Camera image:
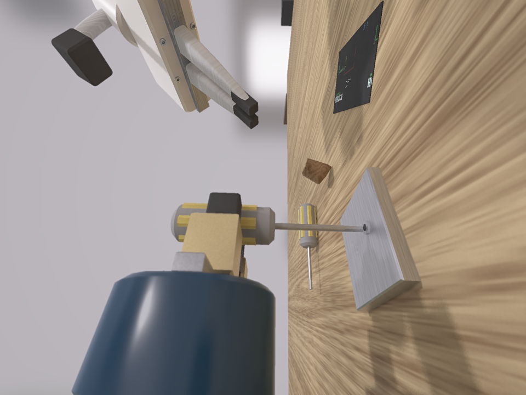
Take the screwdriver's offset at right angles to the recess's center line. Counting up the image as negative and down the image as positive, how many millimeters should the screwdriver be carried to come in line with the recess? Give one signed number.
-1.0 mm
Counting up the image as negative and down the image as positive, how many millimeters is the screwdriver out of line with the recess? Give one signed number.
+1.0 mm
